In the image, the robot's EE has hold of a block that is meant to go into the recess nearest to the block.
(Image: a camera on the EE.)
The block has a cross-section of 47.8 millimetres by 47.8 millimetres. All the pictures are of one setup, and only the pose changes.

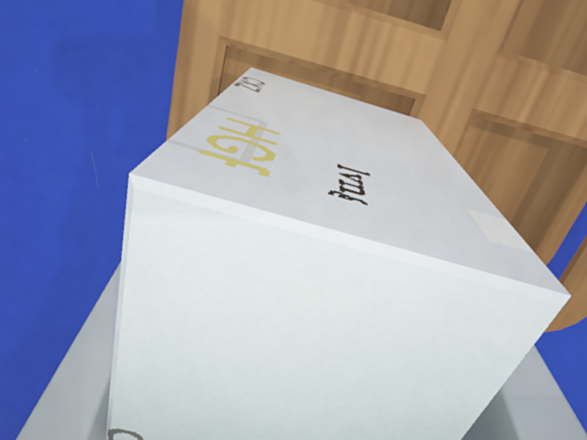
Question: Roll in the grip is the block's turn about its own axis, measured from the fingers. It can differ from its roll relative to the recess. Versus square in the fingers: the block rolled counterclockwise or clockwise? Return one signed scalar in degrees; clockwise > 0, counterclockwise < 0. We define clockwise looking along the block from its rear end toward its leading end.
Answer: +16
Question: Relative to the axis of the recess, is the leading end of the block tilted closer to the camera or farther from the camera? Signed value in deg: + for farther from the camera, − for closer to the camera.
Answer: -3
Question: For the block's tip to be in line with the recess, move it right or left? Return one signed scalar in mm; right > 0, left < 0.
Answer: -4.1
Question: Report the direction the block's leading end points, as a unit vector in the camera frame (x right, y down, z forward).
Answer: [0.04, -0.47, 0.88]

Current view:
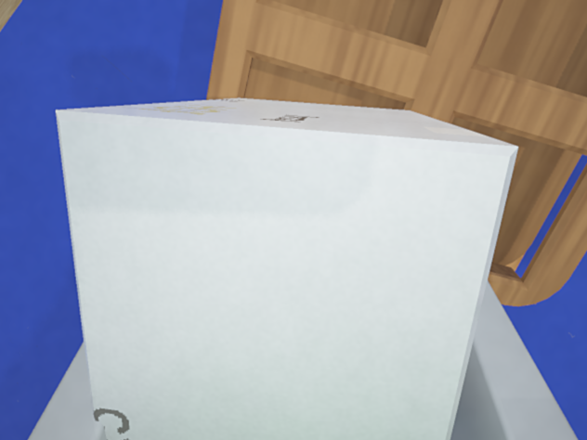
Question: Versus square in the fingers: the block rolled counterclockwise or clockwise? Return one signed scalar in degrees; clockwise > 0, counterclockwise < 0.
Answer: +4
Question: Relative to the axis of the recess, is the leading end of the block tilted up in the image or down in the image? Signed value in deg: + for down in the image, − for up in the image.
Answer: +6
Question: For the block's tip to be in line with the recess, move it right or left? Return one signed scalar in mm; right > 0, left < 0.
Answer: -2.6
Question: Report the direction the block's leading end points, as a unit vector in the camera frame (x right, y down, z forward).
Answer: [0.11, -0.31, 0.94]

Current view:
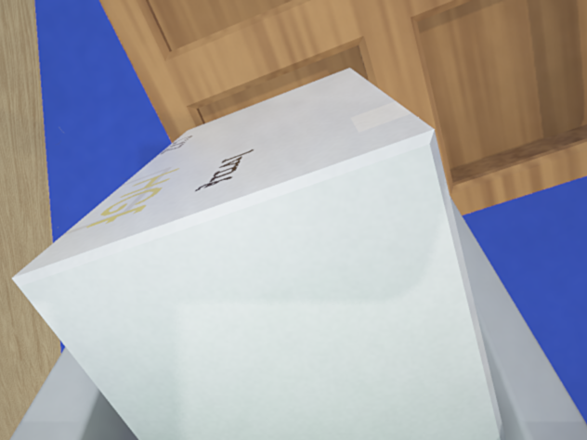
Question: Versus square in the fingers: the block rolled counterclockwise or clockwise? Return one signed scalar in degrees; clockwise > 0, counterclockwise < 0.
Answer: -20
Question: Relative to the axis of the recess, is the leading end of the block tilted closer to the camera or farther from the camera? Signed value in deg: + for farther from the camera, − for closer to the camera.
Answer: 0
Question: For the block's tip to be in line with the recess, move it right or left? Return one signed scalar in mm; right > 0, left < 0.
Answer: +2.5
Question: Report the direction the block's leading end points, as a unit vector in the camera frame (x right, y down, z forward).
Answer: [0.00, -0.43, 0.90]
